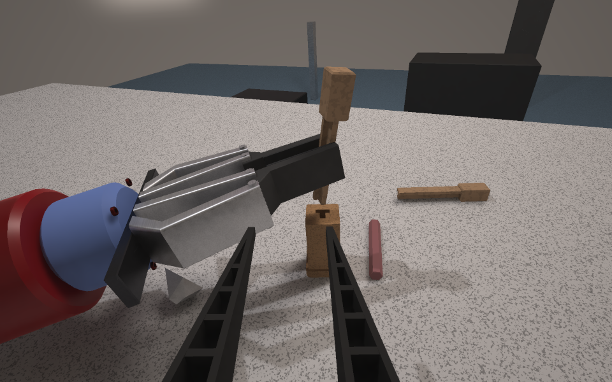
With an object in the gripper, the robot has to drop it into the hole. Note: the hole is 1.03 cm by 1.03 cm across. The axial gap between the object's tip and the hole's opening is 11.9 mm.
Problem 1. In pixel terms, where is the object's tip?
(321, 201)
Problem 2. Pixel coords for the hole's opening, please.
(322, 213)
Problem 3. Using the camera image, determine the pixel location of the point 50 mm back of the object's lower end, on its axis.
(330, 135)
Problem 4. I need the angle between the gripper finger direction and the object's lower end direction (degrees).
107.4°
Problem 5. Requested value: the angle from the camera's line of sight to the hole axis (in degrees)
52.7°
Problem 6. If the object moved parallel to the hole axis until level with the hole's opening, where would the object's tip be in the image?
(321, 214)
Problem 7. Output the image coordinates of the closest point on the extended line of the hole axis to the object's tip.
(322, 200)
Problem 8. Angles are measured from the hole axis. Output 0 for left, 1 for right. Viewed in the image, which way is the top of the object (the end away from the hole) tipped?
1
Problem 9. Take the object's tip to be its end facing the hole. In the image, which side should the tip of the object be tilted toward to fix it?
Right
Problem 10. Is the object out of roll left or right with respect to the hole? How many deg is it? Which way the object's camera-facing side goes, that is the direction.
Can't tell exactly from this view: somewhere between 6.0° right and 35.0° right. I'd look again from closer, or from another side.
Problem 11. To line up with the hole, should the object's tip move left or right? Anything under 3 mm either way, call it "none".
none
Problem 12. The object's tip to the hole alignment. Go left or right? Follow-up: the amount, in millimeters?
right, 0.7 mm
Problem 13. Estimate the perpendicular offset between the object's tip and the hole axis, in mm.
1.2 mm
